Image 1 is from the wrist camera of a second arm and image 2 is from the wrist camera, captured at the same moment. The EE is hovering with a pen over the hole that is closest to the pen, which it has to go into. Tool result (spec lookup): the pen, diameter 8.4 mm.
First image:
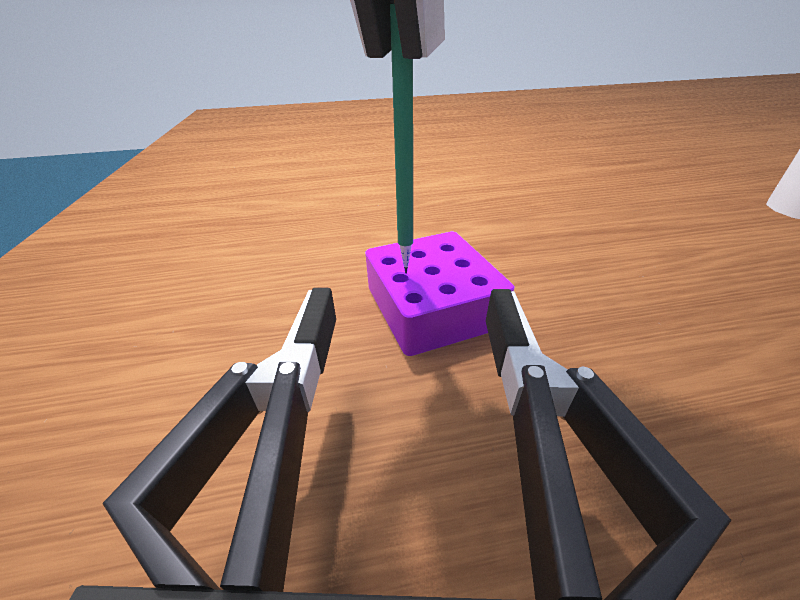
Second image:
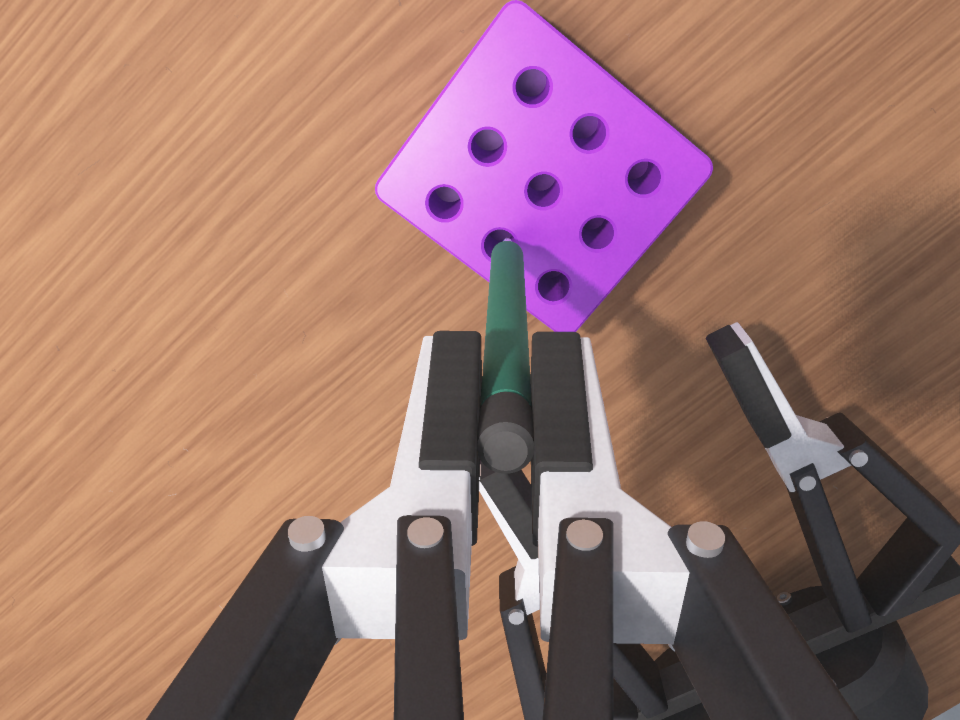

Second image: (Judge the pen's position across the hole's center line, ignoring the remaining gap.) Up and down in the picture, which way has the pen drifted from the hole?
Up

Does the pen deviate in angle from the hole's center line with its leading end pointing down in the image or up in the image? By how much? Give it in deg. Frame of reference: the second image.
0°
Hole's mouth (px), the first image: x=400, y=277
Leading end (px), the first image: x=406, y=273
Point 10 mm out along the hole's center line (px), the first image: x=400, y=262
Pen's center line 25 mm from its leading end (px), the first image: x=405, y=233
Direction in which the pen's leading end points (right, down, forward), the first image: [0.02, 0.79, 0.62]
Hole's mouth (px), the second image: x=499, y=245
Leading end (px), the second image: x=507, y=238
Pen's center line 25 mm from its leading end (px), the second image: x=507, y=261
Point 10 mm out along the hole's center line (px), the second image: x=499, y=254
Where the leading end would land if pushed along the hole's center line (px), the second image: x=507, y=237
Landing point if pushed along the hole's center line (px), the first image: x=406, y=275
